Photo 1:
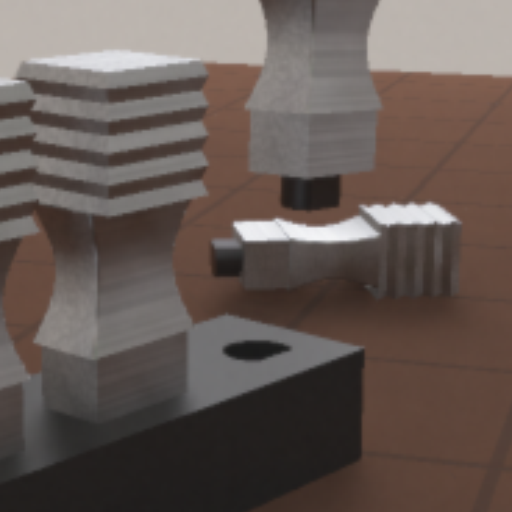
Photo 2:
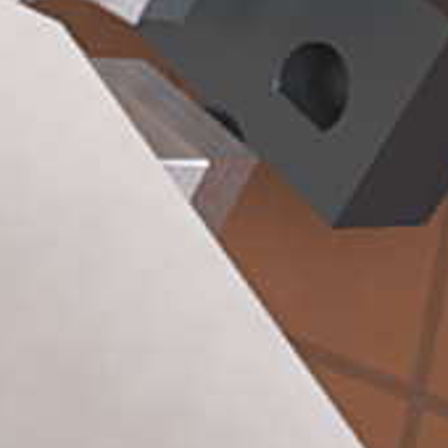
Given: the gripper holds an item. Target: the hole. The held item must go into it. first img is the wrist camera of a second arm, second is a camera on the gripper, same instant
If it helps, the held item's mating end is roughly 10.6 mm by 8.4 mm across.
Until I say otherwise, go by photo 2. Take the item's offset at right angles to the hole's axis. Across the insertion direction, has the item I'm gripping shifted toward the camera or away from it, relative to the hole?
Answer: It has shifted toward the camera.

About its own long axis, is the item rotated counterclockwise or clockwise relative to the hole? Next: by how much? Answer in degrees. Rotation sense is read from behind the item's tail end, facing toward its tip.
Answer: Counterclockwise, 3°

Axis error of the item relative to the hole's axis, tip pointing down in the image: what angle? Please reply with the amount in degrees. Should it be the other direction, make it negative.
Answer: -1

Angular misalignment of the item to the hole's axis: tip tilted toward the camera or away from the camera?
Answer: Away

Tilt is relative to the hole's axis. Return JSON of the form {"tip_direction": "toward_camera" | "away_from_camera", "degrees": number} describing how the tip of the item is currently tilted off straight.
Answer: {"tip_direction": "away_from_camera", "degrees": 5}
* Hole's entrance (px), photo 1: [258, 350]
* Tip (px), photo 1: [310, 207]
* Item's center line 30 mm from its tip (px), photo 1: [318, 31]
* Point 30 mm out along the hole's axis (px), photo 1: [260, 181]
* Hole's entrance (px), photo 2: [311, 87]
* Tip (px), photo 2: [211, 150]
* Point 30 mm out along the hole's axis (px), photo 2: [149, 77]
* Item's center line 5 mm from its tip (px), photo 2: [184, 151]
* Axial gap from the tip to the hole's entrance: 25 mm
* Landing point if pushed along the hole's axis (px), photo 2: [341, 152]
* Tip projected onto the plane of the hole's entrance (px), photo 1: [307, 343]

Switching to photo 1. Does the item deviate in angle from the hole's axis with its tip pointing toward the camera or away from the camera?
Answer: Toward

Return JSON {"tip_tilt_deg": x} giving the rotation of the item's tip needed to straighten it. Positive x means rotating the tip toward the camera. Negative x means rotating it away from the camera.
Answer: {"tip_tilt_deg": -5}
